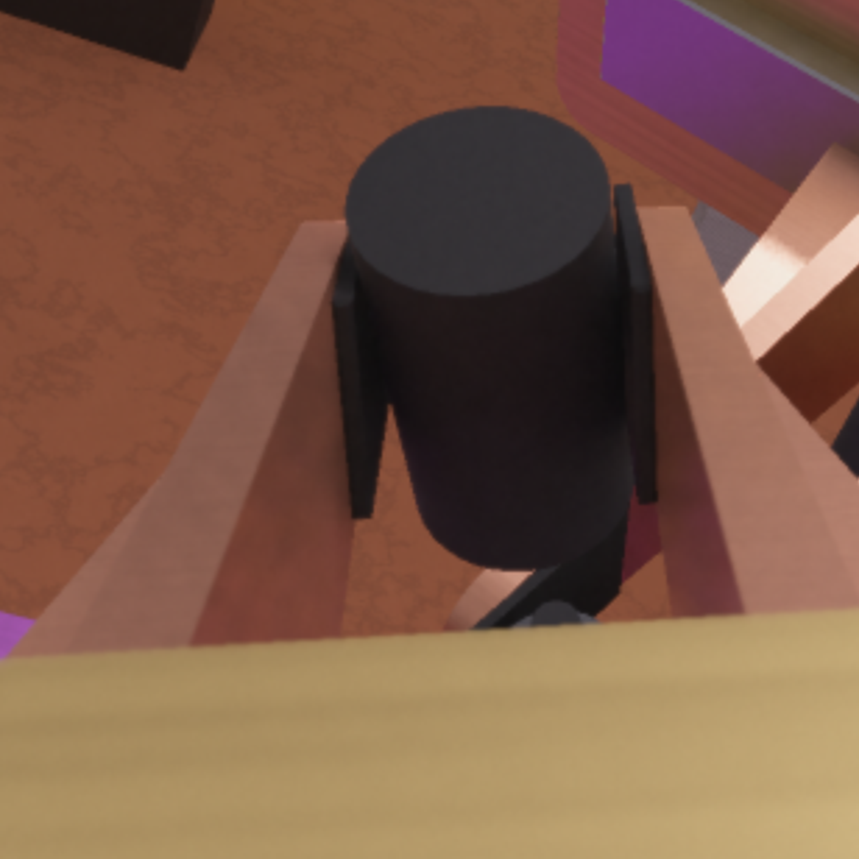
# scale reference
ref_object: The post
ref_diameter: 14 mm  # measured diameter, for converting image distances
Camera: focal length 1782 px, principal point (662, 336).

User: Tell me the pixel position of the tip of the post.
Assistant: (555, 622)

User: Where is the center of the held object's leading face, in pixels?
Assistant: (525, 480)

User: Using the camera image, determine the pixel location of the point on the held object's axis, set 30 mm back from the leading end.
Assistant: (479, 204)

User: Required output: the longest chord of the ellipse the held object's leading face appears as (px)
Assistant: 221 px

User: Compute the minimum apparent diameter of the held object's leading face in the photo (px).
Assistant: 177 px

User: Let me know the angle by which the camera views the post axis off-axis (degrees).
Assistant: 30 degrees

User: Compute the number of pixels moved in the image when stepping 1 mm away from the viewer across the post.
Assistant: 10.2

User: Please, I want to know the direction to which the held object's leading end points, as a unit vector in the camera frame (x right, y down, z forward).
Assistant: [0.04, 0.65, 0.76]

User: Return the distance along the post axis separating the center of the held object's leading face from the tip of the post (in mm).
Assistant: 21.4 mm

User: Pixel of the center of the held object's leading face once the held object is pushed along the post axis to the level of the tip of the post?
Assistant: (534, 623)

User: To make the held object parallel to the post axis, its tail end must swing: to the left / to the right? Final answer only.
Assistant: right

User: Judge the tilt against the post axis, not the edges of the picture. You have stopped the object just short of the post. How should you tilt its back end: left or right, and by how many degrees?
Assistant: Right, 3°

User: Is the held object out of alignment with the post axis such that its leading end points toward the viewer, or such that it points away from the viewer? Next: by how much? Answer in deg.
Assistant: toward, 1 degree
